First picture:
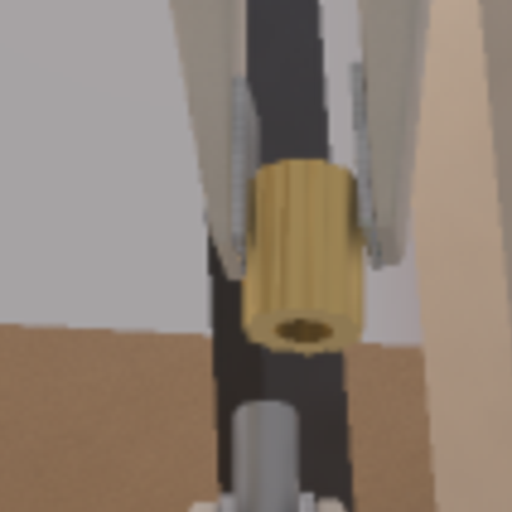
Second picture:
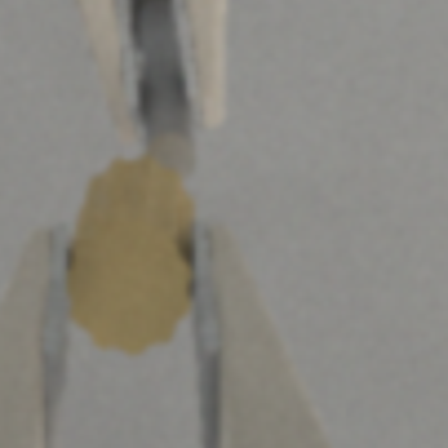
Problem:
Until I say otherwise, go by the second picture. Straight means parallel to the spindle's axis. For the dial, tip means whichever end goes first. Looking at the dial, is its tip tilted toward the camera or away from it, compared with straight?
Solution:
away
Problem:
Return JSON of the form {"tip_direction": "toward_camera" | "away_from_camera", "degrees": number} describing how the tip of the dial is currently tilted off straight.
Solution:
{"tip_direction": "away_from_camera", "degrees": 5}
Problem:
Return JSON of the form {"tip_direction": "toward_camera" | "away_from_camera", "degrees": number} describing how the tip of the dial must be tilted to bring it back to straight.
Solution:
{"tip_direction": "toward_camera", "degrees": 5}
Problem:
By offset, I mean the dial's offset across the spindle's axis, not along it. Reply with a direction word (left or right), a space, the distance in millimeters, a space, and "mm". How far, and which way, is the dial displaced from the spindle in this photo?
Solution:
left 4.5 mm
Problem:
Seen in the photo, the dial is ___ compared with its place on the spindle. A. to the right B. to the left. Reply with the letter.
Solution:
B
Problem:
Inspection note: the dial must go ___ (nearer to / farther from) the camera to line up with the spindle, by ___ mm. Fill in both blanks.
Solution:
Nearer to, 2.1 mm
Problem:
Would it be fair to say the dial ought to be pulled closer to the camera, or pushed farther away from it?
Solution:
pulled
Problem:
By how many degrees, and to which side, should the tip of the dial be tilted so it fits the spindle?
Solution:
4° to the left
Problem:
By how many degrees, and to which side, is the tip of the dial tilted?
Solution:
4° to the right
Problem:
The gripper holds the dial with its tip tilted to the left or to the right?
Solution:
The tip is tilted to the right.
